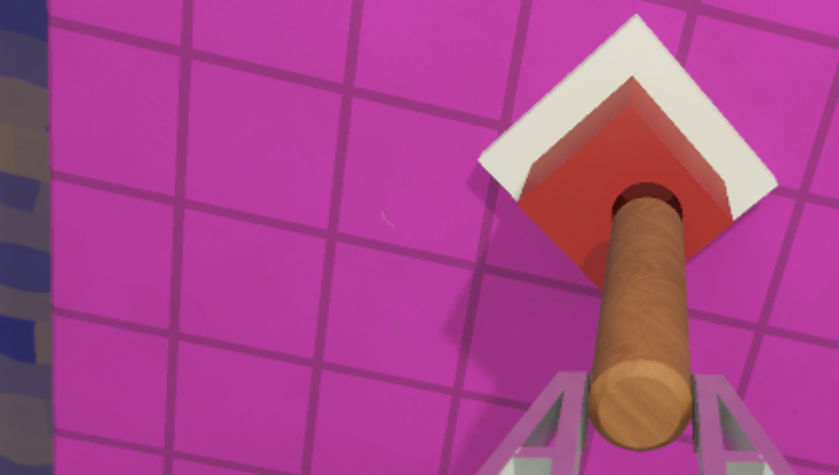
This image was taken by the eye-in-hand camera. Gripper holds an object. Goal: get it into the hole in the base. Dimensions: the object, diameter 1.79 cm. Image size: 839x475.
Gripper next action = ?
It's lined up and straight, so push it straight in.
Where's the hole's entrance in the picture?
[647, 216]
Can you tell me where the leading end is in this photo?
[647, 229]
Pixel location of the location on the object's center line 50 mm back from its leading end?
[643, 312]
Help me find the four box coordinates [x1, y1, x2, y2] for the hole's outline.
[611, 182, 682, 250]
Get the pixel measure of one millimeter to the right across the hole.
3.9
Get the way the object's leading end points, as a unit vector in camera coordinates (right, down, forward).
[0.00, -0.43, 0.90]
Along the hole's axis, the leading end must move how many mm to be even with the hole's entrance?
9.8 mm
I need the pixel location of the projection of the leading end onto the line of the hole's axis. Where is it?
[646, 229]
